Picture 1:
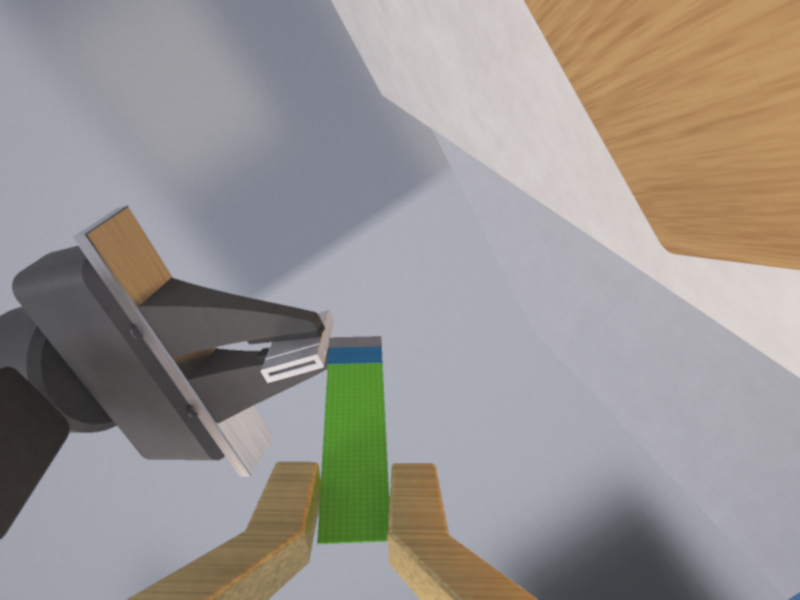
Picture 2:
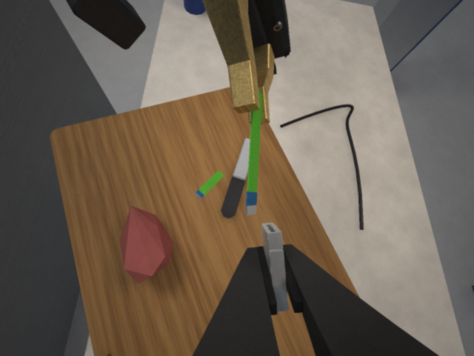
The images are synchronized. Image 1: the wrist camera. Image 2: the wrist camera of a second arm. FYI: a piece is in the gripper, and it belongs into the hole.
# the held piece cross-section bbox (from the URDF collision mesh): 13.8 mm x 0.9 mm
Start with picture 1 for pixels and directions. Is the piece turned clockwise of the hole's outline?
Yes.
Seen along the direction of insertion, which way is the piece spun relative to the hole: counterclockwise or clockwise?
It's spun clockwise.
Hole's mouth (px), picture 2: (270, 227)
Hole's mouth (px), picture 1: (292, 368)
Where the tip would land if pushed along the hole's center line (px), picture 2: (251, 218)
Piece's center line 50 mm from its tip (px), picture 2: (257, 104)
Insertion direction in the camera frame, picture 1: [0.04, -0.51, 0.86]
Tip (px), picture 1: (355, 337)
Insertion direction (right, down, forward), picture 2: [0.09, 1.00, -0.03]
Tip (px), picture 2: (251, 214)
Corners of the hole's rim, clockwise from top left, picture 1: (268, 373), (314, 360), (316, 364), (270, 377)
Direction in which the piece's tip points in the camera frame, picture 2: [-0.06, 1.00, -0.07]
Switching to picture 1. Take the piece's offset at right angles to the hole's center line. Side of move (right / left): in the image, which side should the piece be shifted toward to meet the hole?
Left
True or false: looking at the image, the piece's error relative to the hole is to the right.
True
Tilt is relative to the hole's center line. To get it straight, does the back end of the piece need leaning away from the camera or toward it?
Toward the camera
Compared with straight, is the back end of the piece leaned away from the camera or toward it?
Away from the camera
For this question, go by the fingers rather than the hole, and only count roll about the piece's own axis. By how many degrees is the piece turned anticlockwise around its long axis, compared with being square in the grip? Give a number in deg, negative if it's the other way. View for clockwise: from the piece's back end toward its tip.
-2
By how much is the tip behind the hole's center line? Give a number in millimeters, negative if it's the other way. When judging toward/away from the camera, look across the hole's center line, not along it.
-16.6
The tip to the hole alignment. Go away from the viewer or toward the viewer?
Away
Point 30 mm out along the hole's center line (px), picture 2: (262, 141)
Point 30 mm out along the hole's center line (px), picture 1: (267, 447)
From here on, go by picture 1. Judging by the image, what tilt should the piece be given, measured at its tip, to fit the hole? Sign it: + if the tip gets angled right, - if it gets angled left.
7°
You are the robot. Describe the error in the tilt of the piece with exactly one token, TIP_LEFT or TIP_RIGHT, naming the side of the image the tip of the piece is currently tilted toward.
TIP_LEFT
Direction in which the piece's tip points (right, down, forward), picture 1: [-0.05, -0.61, 0.79]
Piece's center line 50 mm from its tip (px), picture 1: (354, 506)
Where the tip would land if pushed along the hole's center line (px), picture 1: (356, 333)
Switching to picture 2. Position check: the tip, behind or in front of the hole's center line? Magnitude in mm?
Behind, 21.0 mm
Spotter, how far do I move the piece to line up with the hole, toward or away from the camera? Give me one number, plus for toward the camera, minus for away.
+21.0 mm
